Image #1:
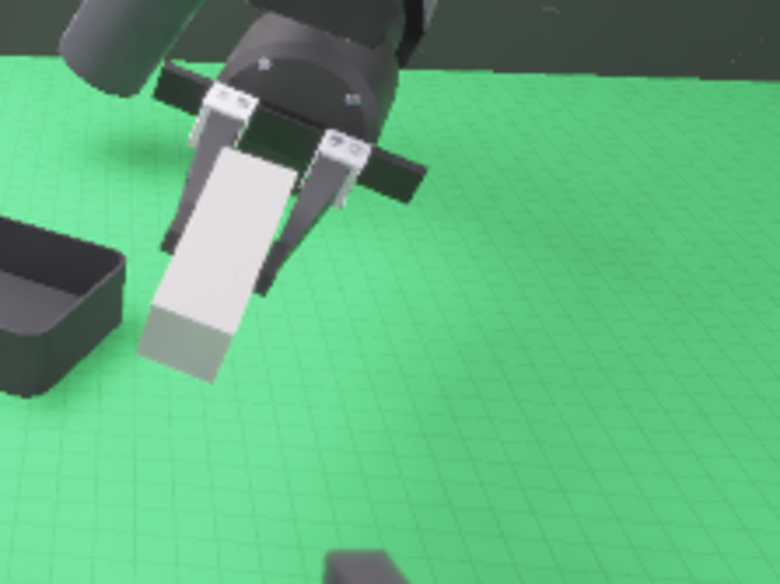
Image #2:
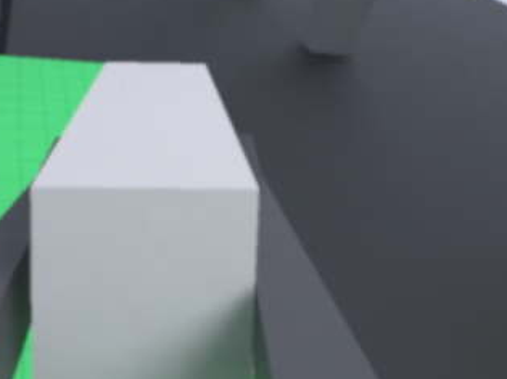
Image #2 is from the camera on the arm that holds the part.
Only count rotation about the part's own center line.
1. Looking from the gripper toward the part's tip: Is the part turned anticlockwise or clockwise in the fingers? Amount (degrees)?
clockwise, 2°
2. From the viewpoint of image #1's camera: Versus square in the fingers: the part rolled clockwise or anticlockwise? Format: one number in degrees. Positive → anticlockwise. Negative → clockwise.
+2
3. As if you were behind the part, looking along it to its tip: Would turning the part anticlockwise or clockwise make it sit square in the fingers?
anticlockwise
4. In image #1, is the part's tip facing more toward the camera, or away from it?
toward
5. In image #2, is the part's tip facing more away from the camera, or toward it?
away
